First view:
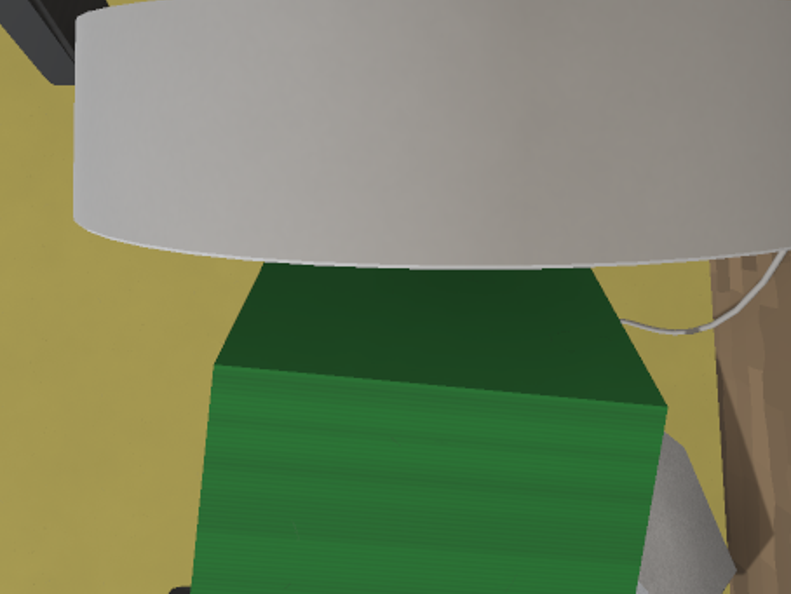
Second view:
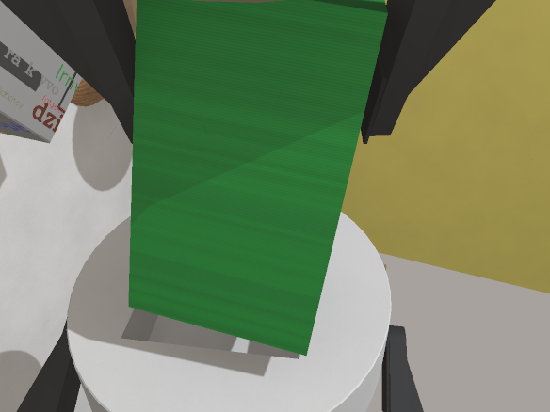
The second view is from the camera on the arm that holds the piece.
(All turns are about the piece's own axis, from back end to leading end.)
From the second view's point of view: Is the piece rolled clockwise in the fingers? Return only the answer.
Yes
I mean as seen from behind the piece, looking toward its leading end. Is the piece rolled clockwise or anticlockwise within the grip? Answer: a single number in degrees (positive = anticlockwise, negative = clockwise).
-13.3
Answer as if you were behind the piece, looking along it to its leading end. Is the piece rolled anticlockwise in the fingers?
No
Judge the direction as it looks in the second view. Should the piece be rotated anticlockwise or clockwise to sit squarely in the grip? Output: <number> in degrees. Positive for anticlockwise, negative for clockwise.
13.3
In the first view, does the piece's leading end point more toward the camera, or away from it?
Toward
